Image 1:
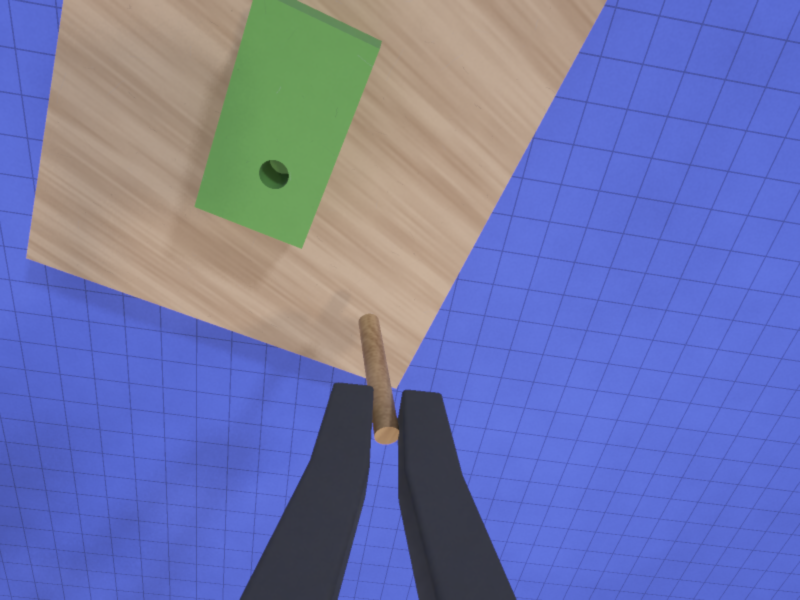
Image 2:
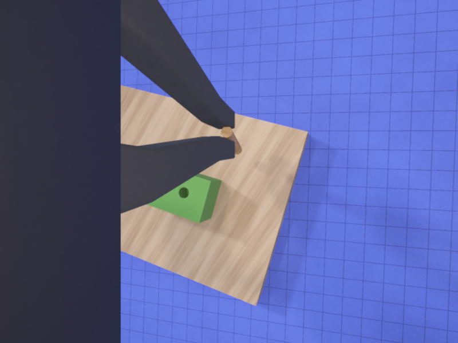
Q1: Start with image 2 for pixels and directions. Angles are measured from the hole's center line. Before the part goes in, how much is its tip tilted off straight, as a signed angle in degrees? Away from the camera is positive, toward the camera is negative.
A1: +6.4°
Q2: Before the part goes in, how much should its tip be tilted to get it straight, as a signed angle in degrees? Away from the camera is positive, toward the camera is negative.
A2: -6.4°
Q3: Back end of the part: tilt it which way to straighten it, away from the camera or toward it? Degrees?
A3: Away from the camera, 6.4°
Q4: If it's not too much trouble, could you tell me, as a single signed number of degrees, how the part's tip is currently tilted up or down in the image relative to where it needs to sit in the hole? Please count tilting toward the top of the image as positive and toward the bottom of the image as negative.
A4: -8.7°
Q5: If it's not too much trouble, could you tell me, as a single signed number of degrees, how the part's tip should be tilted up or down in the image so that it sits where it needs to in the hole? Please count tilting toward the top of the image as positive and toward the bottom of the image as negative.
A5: +8.7°
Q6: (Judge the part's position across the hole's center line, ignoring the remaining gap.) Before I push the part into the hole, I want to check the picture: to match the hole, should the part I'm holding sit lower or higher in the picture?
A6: lower
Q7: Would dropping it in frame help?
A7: Yes
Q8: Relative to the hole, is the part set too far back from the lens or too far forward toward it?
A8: Too far forward toward the lens, 34 mm.
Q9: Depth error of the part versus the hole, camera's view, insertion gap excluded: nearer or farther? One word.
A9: nearer
